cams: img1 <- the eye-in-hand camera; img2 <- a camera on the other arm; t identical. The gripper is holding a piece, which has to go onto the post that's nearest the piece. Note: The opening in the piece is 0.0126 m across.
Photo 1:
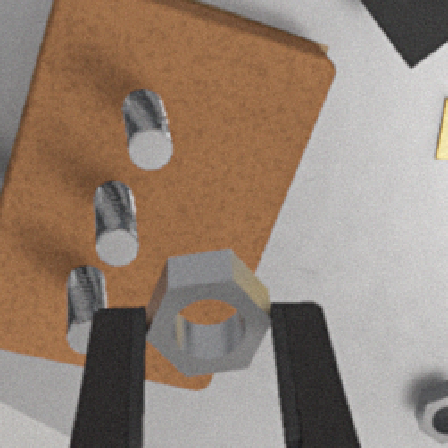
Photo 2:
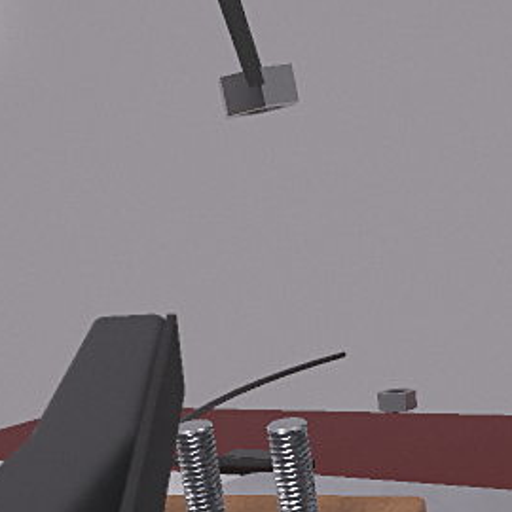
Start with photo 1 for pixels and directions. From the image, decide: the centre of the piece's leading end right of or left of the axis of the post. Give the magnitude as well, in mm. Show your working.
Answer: Leading end at (207, 296), post at (150, 150)
Gap along the axis ≈ 88.9 mm
Pushed straight on, it lands at (166, 128)
Its miss has a component of 19.7 px right
Scale that way ≈ 3.83 px/mm
Offset = 19.7 / 3.83 = 5.1 mm
Answer: 5.1 mm right

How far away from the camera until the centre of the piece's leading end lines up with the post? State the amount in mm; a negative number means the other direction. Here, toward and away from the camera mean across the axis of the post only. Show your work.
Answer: Photo 1: leading end at (207, 296), post at (150, 150)
Photo 2: leading end at (262, 110), post at (286, 423)
Let g be the gap along the axis, d the offset away from photo 1's camera, and s the offset to the right in photo 1
s ≈ 5.1 mm
In photo 1 it looks 27.8 mm out along the axis: 0.37 g + 0.93 d - 0.03 s = 27.8
In photo 2 it looks 83.6 mm out along the axis: 0.96 g - 0.03 d - 0.29 s = 83.6
Solving: g = 88.5 mm, d = -5.1 mm
Answer: 5.1

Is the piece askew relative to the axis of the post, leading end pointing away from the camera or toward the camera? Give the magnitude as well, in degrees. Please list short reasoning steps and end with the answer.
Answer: If it were straight, the piece would be seen about 31° from end-on
It's seen about 34° from end-on
Its rear end leans 34 - 31 = 3° away from the camera, so its leading end points toward the camera
Answer: 3 degrees toward

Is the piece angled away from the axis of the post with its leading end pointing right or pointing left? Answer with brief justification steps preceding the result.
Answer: Leading end at (207, 296)
10 mm back along its center line: (208, 329)
If it were straight, that would be at (214, 325)
The difference has a component of 6.0 px left
At about 5.81 px/mm, that's 6.0 / 5.81 = 1.0 mm
Its rear end leans asin(1.0 / 10) = 6° that way, so its leading end points right
Answer: right
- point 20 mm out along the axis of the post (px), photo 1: (156, 179)
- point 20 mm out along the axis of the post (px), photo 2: (276, 356)
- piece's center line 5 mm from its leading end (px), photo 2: (258, 92)
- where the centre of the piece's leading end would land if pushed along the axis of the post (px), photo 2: (306, 425)

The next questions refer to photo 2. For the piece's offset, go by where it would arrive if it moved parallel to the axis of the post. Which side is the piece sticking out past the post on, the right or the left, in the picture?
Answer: right
